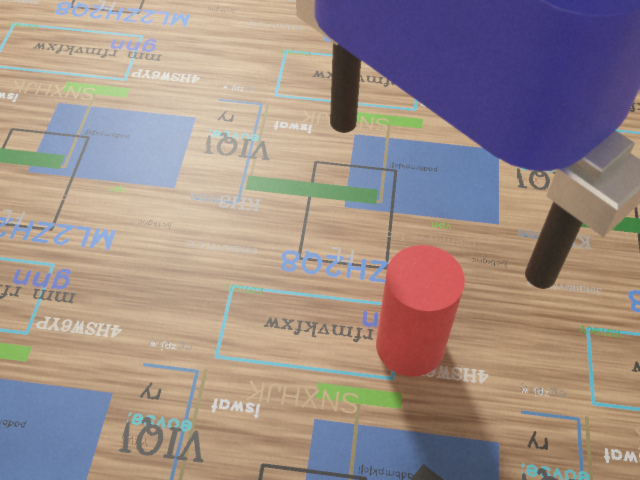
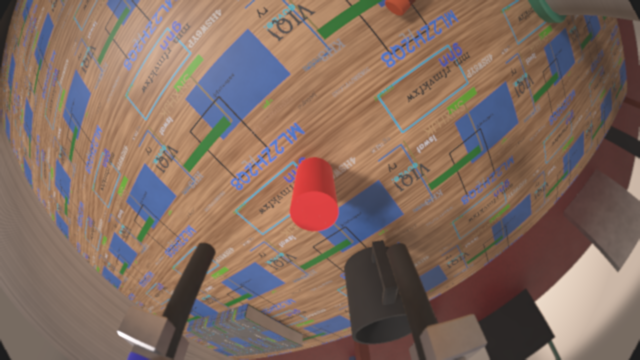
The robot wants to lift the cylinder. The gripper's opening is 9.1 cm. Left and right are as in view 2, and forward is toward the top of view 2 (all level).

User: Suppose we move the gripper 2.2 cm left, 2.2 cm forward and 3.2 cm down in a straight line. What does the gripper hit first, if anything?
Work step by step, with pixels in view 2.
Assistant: Path of the gripper's tip: (298, 252) to (262, 184)
Height above the table: 10.4 cm to 7.2 cm
Nothing is in the way.
Answer: Nothing
